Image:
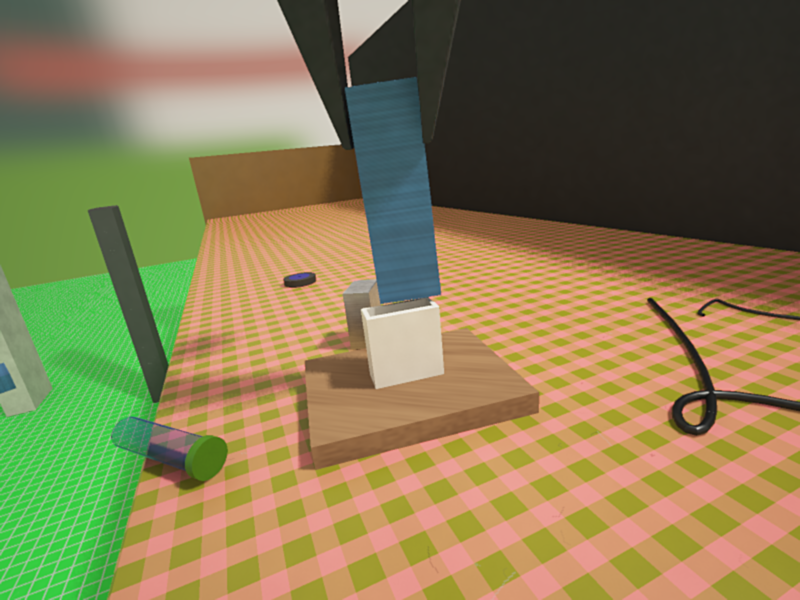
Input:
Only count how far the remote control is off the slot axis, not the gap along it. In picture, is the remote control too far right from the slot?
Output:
Yes
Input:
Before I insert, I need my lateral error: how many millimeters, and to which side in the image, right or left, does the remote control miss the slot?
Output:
7.6 mm, right
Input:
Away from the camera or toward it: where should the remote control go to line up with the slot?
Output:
Toward it
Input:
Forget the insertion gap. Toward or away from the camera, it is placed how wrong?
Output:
Too far away from the camera
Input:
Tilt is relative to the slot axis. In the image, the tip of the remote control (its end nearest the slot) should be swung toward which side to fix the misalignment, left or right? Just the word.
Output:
left
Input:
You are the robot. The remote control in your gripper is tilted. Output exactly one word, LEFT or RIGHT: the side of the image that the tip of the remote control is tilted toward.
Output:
RIGHT
